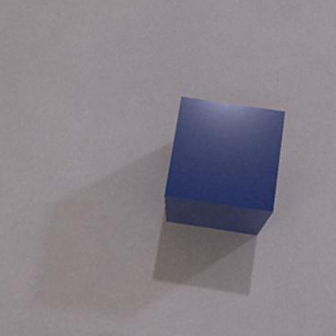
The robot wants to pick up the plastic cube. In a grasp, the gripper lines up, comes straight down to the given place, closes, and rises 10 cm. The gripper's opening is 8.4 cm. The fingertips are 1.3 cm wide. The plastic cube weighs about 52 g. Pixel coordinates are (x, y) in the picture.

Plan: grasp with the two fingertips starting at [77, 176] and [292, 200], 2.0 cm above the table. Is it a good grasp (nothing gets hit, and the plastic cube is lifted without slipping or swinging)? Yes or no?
Yes
